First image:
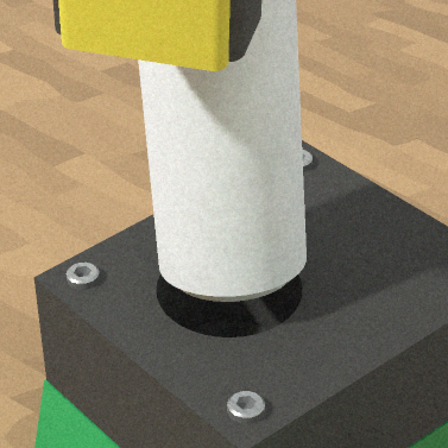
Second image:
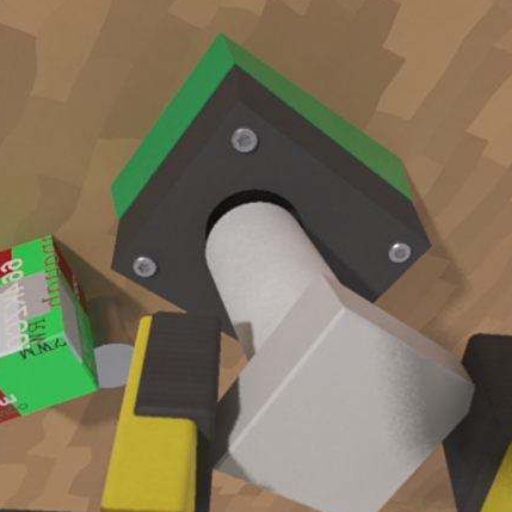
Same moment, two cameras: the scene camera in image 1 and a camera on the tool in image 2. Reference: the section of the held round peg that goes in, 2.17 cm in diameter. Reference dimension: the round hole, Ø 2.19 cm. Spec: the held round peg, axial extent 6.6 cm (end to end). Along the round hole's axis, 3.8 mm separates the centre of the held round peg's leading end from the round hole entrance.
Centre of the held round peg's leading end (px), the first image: (232, 272)
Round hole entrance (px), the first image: (228, 288)
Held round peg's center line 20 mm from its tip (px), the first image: (224, 148)
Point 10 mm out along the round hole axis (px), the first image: (228, 236)
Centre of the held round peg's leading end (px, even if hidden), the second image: (253, 245)
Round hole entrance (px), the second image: (254, 234)
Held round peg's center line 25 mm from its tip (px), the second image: (283, 300)
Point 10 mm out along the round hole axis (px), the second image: (257, 258)
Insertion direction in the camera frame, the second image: [-0.10, -0.64, 0.76]
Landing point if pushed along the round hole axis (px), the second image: (252, 237)
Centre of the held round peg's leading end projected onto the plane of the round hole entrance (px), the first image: (232, 291)
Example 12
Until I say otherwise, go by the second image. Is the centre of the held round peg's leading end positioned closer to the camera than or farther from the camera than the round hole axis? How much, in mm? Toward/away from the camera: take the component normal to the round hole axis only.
0.7 mm farther
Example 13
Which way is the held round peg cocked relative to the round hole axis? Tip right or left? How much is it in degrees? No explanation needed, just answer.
11° left
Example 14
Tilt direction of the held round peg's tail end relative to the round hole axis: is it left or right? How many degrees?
11° right
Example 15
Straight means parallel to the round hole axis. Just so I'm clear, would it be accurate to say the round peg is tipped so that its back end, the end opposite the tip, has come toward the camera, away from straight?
Yes
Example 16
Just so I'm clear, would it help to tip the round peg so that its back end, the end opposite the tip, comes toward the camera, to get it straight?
No
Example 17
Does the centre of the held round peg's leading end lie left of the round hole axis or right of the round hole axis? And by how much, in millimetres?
0.6 mm left
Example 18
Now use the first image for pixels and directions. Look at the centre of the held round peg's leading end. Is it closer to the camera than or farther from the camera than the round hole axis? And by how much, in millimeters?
0.6 mm closer
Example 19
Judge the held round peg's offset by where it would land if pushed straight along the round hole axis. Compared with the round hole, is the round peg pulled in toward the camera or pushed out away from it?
Pulled in
